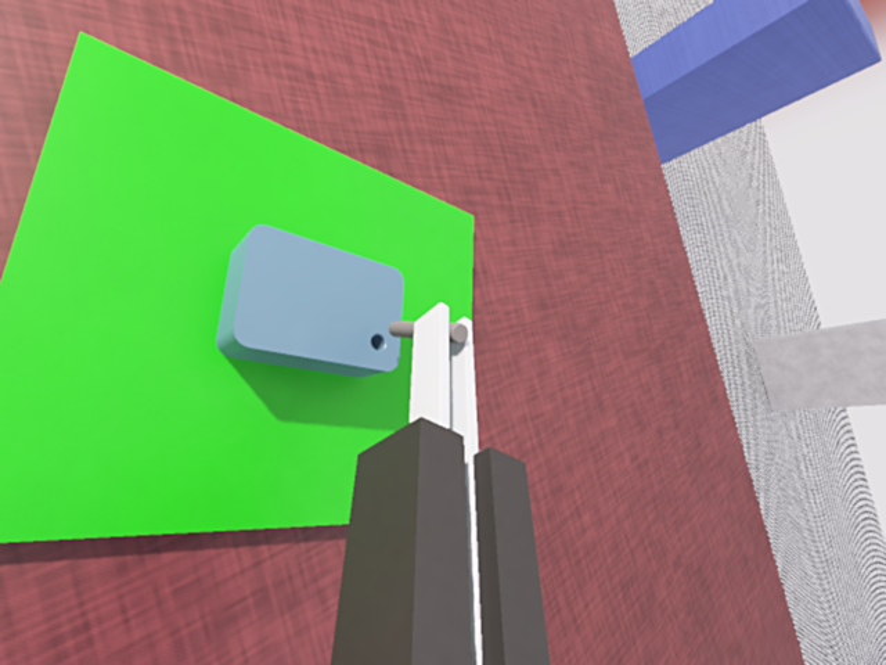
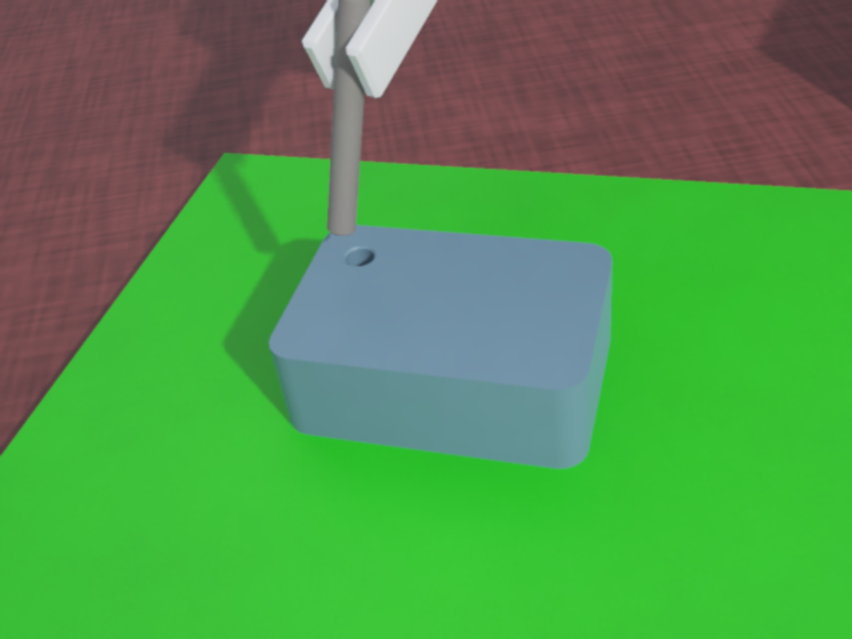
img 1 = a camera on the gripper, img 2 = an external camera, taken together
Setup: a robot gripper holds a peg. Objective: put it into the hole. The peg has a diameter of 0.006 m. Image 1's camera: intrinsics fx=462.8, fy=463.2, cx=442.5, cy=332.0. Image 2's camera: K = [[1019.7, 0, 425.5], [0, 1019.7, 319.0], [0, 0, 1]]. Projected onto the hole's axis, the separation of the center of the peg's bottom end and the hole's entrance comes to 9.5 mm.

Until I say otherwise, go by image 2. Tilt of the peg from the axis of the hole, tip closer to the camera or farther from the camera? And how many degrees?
closer, 10°
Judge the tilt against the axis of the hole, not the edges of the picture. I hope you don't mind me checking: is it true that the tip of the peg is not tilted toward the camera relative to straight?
No
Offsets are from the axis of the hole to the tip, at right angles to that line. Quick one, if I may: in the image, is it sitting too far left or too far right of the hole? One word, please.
left
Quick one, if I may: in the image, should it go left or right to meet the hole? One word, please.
right
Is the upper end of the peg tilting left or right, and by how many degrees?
Right, 13 degrees
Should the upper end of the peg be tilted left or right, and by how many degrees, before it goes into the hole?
Left, 13 degrees
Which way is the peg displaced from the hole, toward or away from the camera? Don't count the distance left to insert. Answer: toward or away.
toward
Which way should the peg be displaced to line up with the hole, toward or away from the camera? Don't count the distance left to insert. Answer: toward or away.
away
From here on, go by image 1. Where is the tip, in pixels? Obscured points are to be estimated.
[395, 329]
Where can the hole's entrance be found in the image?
[378, 342]
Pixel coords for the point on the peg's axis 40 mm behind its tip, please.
[447, 332]
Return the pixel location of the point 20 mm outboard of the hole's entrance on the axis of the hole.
[407, 332]
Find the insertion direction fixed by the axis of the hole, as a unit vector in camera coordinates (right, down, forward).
[-0.63, 0.19, 0.76]
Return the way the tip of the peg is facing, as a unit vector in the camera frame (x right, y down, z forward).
[-0.49, -0.03, 0.87]
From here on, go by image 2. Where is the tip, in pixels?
[341, 230]
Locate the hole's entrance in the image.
[359, 256]
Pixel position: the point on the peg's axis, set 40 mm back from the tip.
[352, 38]
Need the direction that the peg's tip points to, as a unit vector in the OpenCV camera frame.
[-0.09, 0.87, 0.49]
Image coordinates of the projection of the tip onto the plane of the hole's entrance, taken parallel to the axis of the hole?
[348, 266]
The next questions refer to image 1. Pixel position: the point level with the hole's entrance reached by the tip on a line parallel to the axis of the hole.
[382, 333]
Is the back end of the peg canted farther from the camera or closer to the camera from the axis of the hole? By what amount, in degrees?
closer, 14°
